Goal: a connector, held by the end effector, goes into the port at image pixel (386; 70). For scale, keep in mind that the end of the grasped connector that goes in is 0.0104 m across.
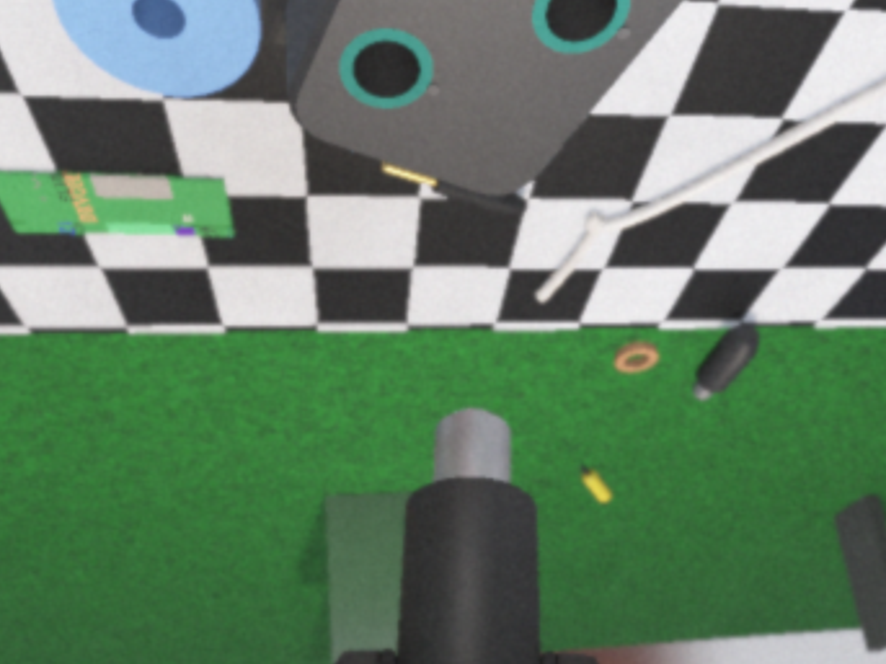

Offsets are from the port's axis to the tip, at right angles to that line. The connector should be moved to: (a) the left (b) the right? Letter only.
a
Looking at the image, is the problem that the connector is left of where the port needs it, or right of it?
It's right of it.
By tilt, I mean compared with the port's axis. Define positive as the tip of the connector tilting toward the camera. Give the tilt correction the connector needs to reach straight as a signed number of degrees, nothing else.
9
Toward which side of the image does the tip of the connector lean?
Right
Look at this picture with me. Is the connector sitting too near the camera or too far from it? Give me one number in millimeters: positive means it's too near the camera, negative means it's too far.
-5.4 mm
